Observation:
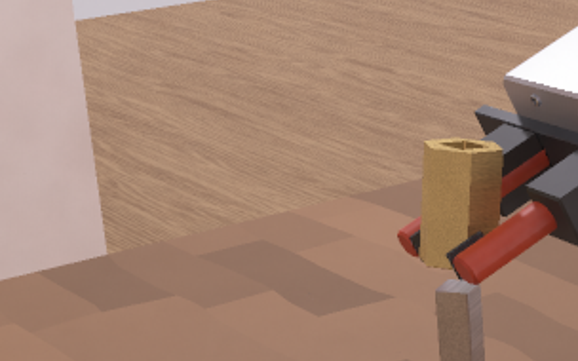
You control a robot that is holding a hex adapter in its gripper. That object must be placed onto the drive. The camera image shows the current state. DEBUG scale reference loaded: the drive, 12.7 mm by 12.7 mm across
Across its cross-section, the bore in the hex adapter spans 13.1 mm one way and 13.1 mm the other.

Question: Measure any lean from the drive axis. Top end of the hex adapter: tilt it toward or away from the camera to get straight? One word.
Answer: toward

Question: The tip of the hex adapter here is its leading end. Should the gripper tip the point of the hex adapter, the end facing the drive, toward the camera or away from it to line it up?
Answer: Away from it

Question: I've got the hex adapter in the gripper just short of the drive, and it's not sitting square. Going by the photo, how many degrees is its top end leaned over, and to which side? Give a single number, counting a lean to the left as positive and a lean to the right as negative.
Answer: -6°
